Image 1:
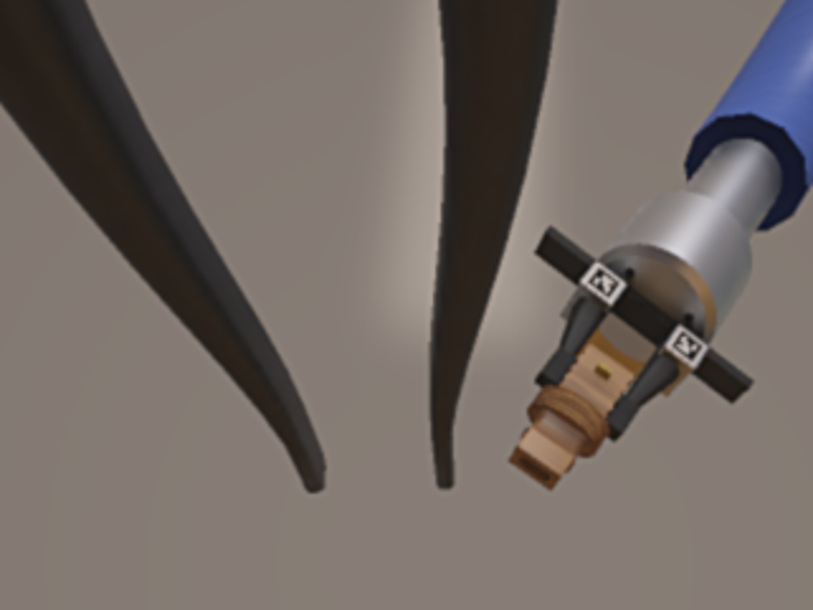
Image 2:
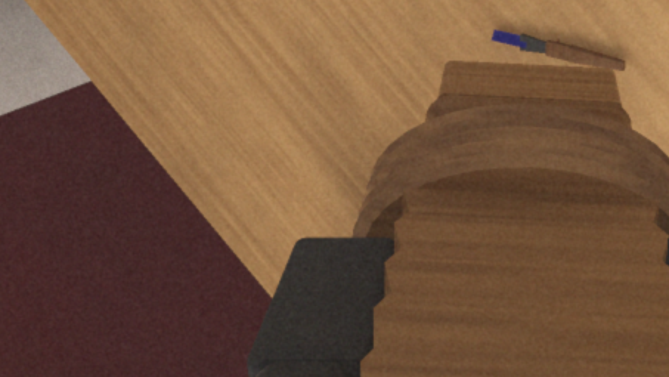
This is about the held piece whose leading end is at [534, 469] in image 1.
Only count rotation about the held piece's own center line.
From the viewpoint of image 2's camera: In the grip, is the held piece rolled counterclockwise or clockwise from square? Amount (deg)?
clockwise, 3 degrees
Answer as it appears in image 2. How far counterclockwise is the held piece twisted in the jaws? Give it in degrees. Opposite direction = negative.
-3
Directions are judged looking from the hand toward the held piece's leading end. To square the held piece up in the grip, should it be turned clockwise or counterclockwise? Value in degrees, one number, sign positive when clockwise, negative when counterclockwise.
-3
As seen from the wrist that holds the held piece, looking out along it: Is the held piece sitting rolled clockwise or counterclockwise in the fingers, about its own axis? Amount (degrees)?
clockwise, 3 degrees
